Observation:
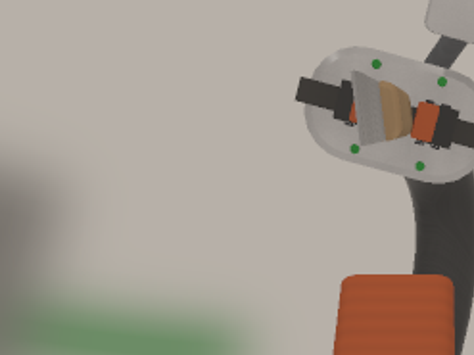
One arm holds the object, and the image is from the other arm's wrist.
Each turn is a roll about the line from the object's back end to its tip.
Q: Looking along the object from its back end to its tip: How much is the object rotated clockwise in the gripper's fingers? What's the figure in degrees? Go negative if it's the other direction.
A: 22
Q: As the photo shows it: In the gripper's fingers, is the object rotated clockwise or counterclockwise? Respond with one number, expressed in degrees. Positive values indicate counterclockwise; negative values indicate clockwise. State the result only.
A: 22
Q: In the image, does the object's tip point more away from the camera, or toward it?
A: toward
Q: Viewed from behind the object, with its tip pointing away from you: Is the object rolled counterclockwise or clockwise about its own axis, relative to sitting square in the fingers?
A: clockwise
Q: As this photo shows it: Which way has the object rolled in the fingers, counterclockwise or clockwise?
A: counterclockwise
